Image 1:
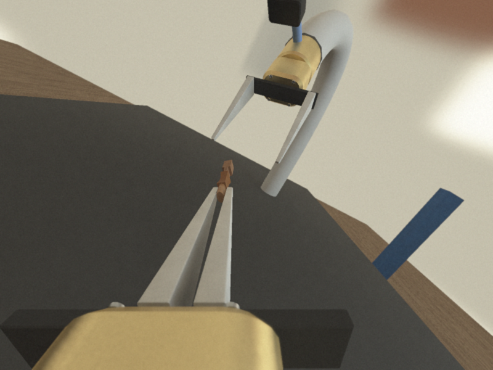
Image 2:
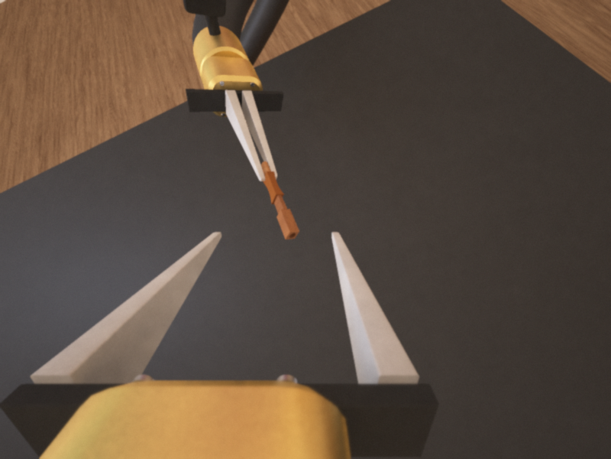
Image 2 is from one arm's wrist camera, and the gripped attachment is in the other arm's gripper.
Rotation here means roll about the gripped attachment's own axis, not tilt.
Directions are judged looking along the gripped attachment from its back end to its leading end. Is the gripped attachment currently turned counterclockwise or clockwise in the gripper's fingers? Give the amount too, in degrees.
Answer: 11° counterclockwise
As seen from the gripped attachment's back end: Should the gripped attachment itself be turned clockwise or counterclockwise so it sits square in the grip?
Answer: Clockwise
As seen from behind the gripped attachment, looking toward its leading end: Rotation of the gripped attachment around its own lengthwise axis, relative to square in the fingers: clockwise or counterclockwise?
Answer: Counterclockwise
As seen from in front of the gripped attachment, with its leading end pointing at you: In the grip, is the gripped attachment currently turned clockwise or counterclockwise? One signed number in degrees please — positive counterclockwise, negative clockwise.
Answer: -11
